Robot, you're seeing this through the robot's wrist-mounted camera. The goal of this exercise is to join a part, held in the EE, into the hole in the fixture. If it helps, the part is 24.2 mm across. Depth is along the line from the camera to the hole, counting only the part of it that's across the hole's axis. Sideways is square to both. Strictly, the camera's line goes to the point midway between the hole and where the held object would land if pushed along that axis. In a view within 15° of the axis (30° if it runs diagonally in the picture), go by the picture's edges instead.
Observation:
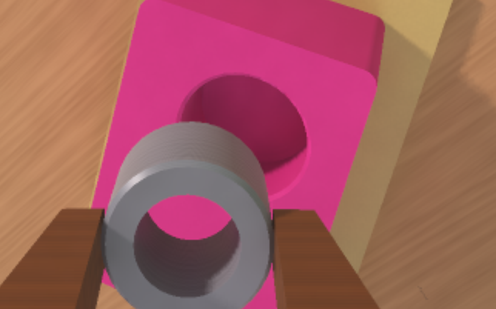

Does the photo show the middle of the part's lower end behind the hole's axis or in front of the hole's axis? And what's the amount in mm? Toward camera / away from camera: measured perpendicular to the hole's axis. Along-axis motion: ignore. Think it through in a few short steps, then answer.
Leading end at [191, 195], hole at [241, 139]
Gap along the axis ≈ 26.7 mm
Pushed straight in, it lands at [231, 125]
Its miss has a component of 7.1 px toward the viewer
Scale that way ≈ 4.63 px/mm
Offset = 7.1 / 4.63 = 1.5 mm
Answer: in front, 1.5 mm

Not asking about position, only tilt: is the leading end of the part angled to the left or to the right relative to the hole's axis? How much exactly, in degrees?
left, 11 degrees

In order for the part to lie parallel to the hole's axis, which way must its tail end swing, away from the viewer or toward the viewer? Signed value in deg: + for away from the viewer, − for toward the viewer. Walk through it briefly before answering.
Leading end at [191, 195]
10 mm back along its center line: [188, 226]
If it were straight, that would be at [170, 230]
The difference has a component of 10.9 px toward the viewer
At about 5.89 px/mm, that's 10.9 / 5.89 = 1.9 mm
Its tail end leans asin(1.9 / 10) = 11° that way, so its leading end points away from the viewer
Answer: 11

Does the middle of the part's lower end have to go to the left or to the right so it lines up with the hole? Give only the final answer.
right

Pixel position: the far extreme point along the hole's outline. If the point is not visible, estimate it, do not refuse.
[213, 189]

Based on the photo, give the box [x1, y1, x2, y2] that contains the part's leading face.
[115, 121, 267, 267]

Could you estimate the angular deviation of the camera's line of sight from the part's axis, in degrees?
25 degrees

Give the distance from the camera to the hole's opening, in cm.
14.6 cm
